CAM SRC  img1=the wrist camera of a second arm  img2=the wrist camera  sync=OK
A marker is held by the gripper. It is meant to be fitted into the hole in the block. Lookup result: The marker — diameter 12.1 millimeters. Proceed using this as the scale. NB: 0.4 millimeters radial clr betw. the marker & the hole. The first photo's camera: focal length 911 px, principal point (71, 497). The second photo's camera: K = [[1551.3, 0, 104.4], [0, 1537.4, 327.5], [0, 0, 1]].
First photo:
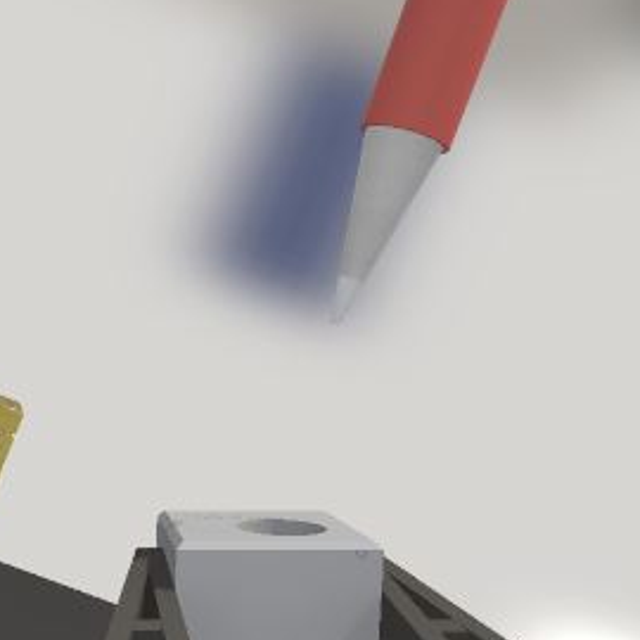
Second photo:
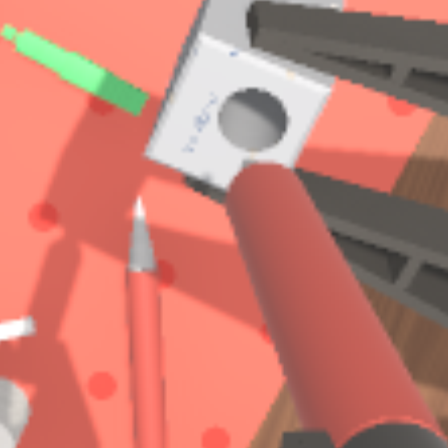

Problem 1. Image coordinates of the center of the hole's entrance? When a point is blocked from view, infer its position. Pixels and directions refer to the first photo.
(280, 527)
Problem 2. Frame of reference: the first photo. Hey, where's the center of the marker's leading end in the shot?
(334, 323)
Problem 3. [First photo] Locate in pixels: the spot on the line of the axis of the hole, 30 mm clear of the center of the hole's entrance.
(289, 315)
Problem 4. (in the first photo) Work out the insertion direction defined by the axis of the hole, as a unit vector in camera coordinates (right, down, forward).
[0.00, 0.99, 0.15]
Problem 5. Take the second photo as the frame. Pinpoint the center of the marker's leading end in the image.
(247, 161)
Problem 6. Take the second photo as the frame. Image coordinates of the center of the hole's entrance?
(252, 120)
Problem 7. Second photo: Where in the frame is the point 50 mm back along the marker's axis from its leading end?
(286, 247)
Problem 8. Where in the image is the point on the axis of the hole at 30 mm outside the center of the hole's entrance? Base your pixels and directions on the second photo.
(235, 198)
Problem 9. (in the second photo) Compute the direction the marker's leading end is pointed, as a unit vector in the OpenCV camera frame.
[-0.02, -0.34, 0.94]
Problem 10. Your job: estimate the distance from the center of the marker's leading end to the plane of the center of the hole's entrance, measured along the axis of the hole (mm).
28.9 mm
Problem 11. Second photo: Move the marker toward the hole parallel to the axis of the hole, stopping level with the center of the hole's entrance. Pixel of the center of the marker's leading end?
(263, 88)
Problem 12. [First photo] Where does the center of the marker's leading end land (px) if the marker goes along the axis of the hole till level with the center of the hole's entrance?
(325, 526)
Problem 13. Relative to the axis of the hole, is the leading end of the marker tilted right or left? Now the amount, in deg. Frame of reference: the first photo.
Left, 18°
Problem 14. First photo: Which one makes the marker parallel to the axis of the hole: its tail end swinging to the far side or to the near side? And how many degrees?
Far side, 1°
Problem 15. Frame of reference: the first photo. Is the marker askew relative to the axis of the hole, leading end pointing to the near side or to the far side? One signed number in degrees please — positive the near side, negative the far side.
-1
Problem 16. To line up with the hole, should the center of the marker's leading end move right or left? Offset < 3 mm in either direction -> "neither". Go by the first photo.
Left
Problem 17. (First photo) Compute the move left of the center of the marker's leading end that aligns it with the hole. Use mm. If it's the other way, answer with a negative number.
+6.3
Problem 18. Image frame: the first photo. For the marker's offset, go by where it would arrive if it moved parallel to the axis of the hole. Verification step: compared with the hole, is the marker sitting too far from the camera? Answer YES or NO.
YES
